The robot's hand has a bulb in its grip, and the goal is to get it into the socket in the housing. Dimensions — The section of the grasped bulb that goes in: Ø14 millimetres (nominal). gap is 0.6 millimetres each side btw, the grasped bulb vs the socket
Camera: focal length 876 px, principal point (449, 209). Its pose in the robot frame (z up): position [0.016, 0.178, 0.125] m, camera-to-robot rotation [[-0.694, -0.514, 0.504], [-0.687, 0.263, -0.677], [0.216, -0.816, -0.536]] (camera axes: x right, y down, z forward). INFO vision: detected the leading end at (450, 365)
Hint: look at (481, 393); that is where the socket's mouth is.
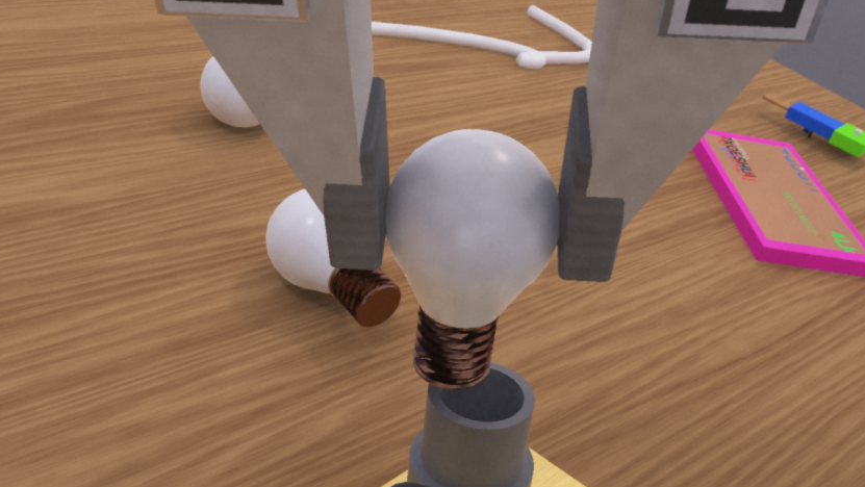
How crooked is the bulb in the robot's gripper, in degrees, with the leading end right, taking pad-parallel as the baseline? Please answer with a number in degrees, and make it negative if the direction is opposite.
-5
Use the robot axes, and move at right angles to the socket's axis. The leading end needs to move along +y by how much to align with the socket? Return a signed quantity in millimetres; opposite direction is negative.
-2.3
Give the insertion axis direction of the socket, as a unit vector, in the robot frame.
[-0.16, 0.00, -0.99]
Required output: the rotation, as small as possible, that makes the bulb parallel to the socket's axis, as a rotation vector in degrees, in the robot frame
[2, 3, 0]
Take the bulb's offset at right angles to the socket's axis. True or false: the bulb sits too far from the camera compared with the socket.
True
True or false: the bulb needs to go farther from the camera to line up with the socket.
False
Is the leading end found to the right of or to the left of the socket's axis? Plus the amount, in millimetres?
6.0 mm left
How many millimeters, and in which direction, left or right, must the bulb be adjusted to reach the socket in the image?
6.0 mm, right
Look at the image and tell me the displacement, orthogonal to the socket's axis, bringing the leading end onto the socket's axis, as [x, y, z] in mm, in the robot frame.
[-5.8, -2.3, 1.0]
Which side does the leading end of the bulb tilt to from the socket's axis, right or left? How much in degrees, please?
1° left
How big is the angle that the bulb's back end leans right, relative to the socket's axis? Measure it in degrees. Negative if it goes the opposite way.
1
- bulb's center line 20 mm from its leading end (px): (464, 273)
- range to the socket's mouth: 15.9 cm
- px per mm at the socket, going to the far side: 3.5
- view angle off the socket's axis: 52°
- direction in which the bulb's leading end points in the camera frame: [-0.11, 0.86, 0.50]
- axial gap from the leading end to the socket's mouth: 3.6 mm
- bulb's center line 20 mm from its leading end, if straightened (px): (462, 268)
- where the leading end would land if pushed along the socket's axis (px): (448, 381)
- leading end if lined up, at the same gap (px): (483, 376)
